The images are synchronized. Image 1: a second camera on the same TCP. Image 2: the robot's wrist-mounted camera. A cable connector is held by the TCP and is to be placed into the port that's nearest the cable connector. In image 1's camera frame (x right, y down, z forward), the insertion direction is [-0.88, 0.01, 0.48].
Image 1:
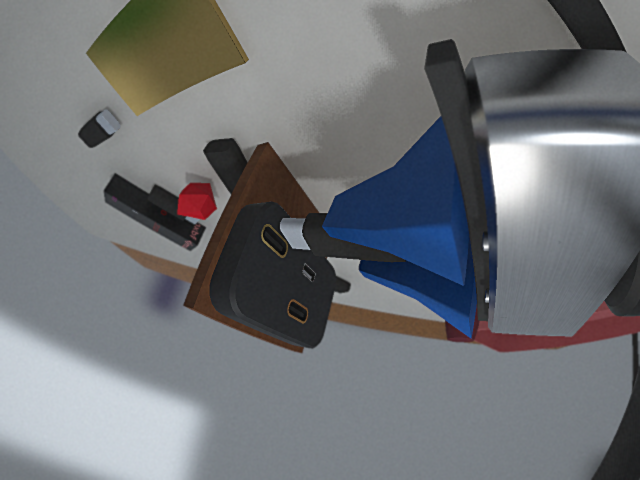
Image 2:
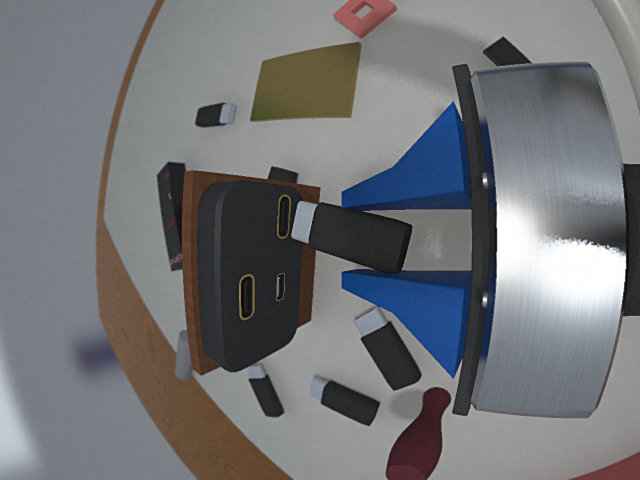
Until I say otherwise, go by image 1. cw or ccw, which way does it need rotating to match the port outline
ccw
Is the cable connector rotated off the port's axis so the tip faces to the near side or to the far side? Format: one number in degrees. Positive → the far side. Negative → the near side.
-6
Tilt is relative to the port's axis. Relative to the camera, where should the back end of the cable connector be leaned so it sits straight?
Toward the camera
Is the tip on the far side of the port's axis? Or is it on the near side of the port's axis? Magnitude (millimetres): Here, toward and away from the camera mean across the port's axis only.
far side, 3 mm
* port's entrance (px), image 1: (275, 241)
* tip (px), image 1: (288, 233)
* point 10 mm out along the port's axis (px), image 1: (294, 241)
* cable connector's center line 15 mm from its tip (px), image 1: (320, 235)
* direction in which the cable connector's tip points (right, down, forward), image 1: [-0.92, -0.06, 0.38]
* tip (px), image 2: (298, 219)
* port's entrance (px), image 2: (283, 216)
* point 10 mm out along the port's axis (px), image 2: (301, 218)
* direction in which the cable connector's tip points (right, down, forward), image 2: [-0.82, -0.25, 0.51]
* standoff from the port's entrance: 5 mm
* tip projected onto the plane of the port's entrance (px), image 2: (290, 219)
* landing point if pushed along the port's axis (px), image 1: (279, 234)
